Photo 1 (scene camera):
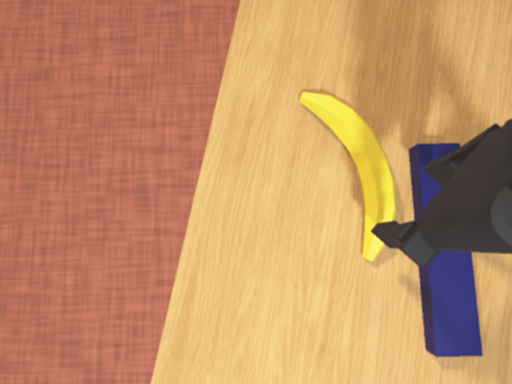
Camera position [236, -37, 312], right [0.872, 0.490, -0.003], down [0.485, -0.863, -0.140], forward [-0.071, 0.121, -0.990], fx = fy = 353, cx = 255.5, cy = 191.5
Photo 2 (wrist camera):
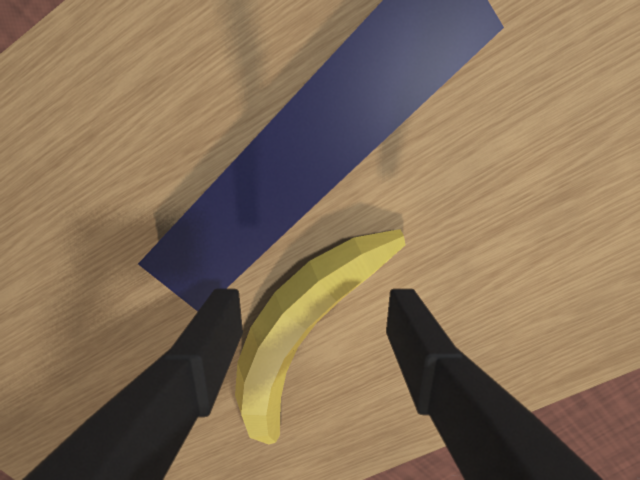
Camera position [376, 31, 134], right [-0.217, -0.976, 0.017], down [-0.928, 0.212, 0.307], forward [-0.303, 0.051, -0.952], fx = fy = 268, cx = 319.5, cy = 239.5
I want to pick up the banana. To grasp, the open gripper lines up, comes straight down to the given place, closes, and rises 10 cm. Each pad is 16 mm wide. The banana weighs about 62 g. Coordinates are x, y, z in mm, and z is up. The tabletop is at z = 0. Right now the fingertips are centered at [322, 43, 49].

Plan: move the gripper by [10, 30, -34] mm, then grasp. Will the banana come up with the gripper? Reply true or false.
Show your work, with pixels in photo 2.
Open fingertips: [193, 266] and [304, 266]
Their height above the table: 15 mm
Way in: a finger hits the banana at [306, 291].
Answer: false
